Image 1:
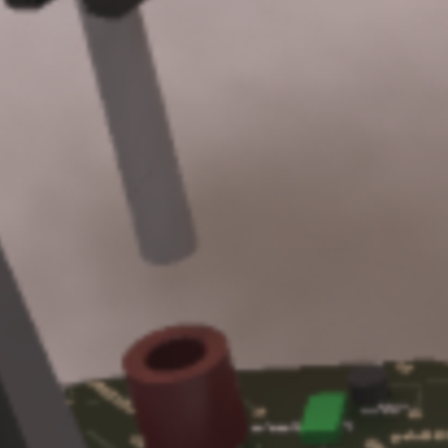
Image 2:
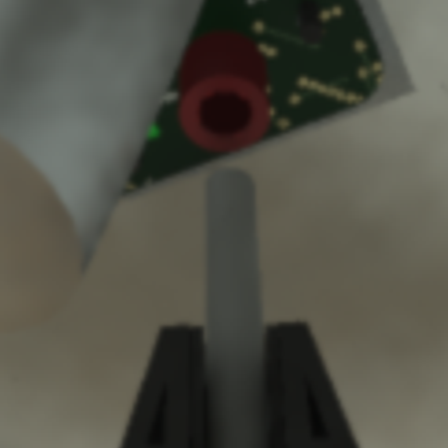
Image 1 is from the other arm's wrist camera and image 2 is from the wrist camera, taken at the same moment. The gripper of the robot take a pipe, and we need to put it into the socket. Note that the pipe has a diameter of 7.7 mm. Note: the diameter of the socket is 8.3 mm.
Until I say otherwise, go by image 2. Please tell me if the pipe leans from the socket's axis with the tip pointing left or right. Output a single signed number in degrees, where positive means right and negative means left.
0.0

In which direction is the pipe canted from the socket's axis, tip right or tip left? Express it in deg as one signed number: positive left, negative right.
0.0

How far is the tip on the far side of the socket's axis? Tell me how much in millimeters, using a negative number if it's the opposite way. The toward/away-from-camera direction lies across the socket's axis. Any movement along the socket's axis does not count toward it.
4.3

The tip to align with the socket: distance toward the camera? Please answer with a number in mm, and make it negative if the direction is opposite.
4.3
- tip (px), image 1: [169, 249]
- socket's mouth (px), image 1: [174, 352]
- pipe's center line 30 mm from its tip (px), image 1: [117, 42]
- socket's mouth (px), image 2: [225, 114]
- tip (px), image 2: [230, 188]
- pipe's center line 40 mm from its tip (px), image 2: [236, 380]
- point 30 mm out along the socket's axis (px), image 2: [229, 238]
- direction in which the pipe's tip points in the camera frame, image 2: [-0.09, -0.71, 0.70]
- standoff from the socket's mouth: 13.0 mm
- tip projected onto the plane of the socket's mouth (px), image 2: [228, 137]
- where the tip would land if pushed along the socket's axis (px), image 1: [191, 335]

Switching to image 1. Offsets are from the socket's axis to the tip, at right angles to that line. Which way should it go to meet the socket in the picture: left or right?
Left

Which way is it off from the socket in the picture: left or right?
Right
